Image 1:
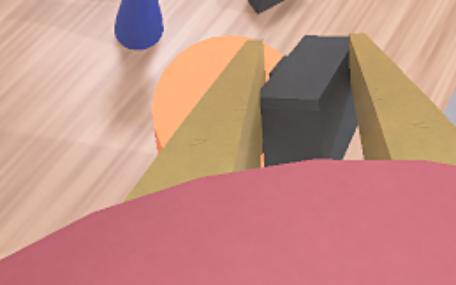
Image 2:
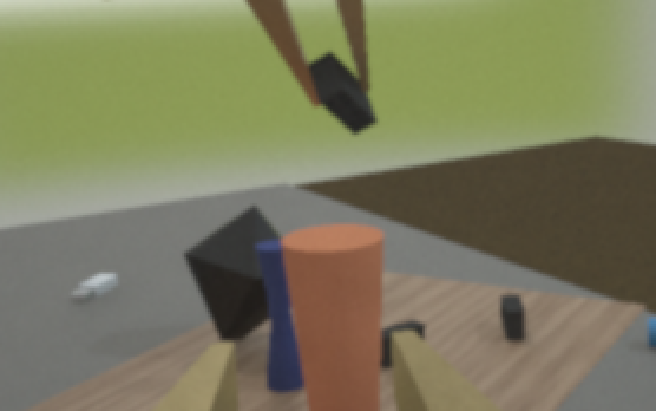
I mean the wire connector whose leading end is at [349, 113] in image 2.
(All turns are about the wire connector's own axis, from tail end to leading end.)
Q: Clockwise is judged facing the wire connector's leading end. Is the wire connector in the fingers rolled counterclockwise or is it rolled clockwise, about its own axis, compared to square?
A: Counterclockwise
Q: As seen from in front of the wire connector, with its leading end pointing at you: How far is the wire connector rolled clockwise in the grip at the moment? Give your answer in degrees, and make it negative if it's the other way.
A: -17.8
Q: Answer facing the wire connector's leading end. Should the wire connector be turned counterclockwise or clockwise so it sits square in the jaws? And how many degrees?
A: Clockwise, 17.8°
